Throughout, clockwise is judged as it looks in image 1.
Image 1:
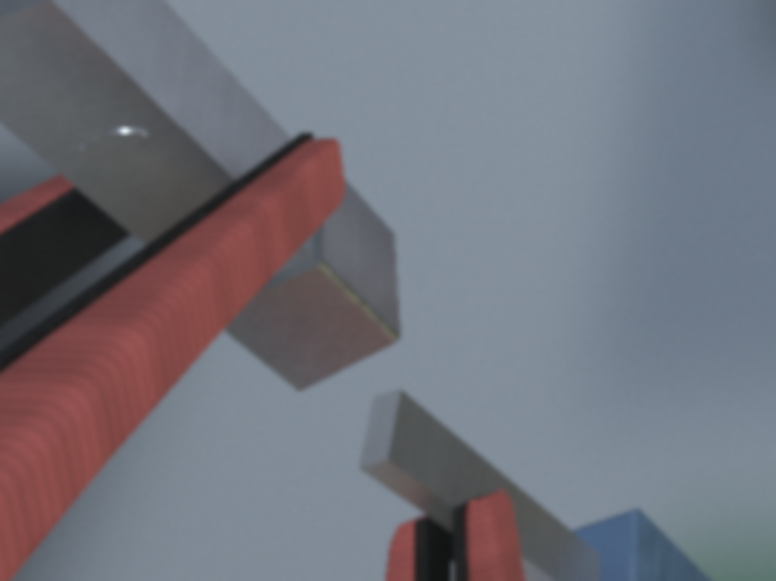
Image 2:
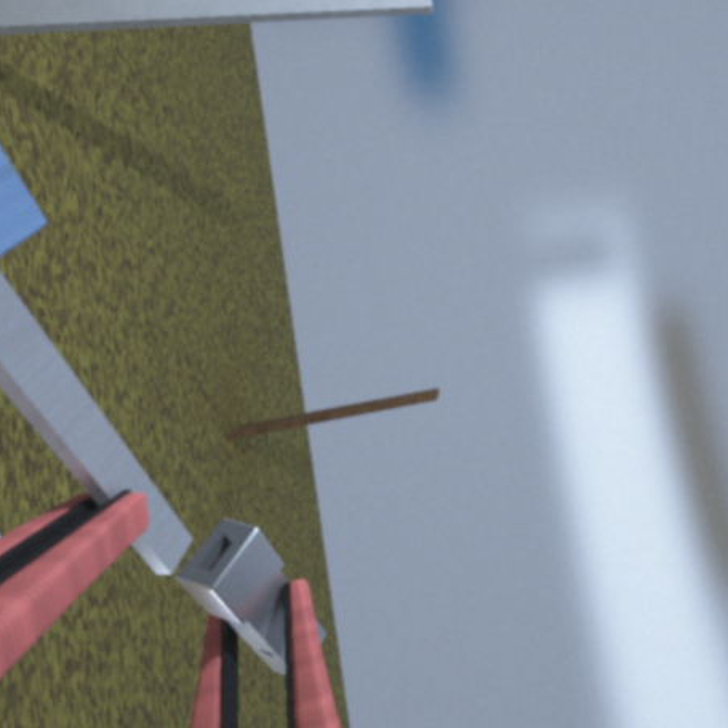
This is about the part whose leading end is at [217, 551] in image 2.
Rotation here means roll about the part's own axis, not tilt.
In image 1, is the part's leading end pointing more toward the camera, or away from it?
away

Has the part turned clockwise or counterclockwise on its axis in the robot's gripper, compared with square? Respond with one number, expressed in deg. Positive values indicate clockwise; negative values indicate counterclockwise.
-31.5

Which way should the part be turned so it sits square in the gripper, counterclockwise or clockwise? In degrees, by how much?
31.5 degrees clockwise
